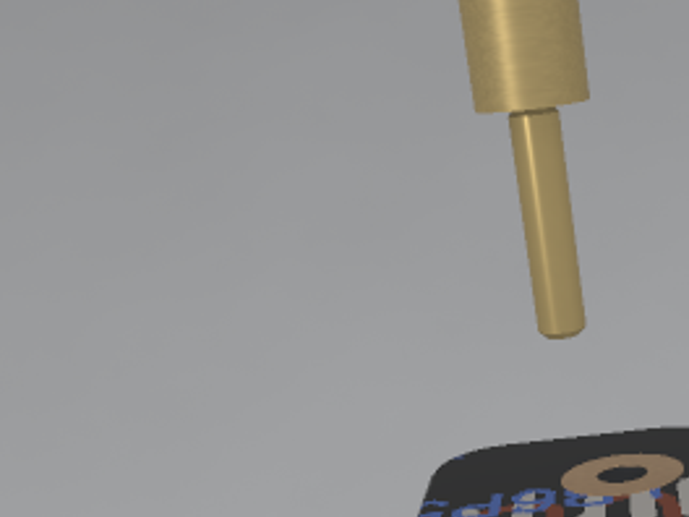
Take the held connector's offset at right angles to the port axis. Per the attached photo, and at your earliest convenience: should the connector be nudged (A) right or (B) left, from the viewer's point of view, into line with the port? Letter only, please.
A

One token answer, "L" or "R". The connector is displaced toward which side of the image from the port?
L

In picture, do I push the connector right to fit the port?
Yes

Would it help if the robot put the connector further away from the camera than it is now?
No
